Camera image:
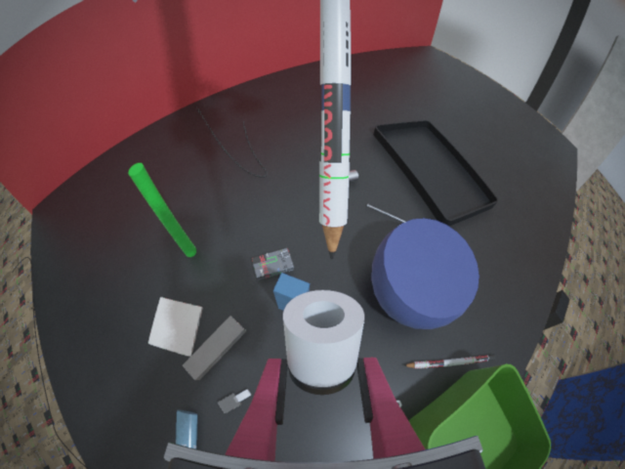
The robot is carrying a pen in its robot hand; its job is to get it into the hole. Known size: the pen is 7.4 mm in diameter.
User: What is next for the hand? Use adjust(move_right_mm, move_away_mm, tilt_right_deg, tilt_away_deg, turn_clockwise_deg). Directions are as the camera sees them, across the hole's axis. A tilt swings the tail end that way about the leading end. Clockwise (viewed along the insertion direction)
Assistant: adjust(-1.8, -1.1, 0, 0, 0)
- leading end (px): [331, 258]
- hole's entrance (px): [323, 313]
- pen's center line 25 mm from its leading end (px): [334, 171]
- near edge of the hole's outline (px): [323, 328]
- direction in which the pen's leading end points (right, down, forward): [0.00, 0.92, 0.40]
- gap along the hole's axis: 20 mm
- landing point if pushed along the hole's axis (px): [329, 312]
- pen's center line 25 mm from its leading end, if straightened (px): [334, 171]
